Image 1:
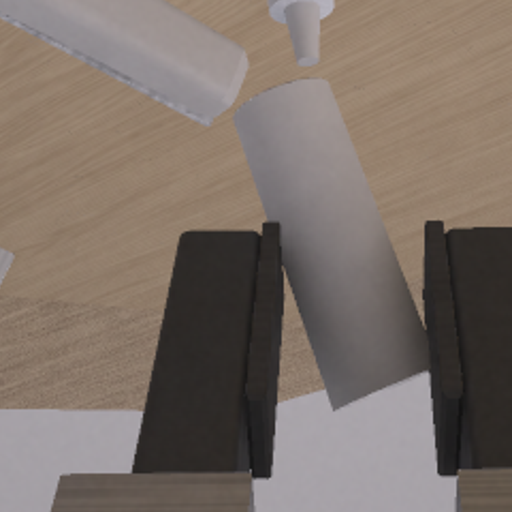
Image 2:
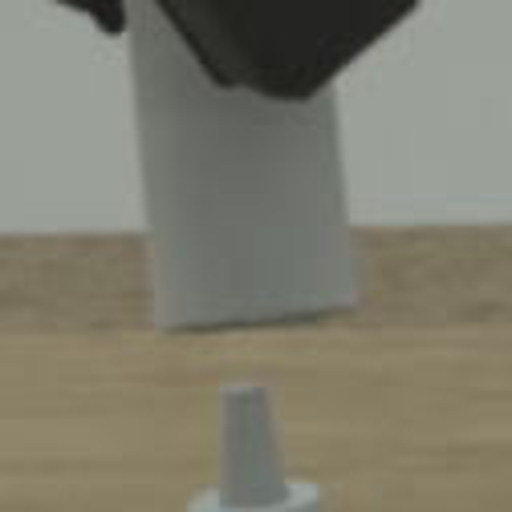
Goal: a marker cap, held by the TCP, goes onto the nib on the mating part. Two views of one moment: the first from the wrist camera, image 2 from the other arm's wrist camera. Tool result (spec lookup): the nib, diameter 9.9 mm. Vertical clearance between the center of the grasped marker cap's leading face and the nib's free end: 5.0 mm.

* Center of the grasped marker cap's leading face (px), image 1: [280, 100]
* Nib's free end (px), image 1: [308, 61]
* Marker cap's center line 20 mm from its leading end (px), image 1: [335, 248]
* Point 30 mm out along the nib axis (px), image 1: [335, 292]
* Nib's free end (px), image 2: [242, 386]
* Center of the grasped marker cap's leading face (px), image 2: [258, 323]
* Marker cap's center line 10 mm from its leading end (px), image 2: [242, 173]
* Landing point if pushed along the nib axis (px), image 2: [265, 397]
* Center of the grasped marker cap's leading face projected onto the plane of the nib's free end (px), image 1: [277, 65]

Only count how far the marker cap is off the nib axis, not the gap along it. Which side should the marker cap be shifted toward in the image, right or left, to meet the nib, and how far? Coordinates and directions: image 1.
Right, 4.1 mm

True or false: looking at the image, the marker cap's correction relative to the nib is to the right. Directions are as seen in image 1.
True

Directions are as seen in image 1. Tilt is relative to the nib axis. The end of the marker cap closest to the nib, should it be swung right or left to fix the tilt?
It should be swung right.

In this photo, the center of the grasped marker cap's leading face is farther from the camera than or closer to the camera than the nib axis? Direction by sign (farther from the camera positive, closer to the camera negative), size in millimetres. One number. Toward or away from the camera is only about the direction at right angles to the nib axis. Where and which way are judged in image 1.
-0.2

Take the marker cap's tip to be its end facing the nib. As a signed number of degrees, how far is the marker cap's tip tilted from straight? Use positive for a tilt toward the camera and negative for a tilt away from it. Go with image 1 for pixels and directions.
+5.5°

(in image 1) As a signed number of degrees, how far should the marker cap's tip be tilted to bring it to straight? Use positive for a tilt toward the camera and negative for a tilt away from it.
-5.5°
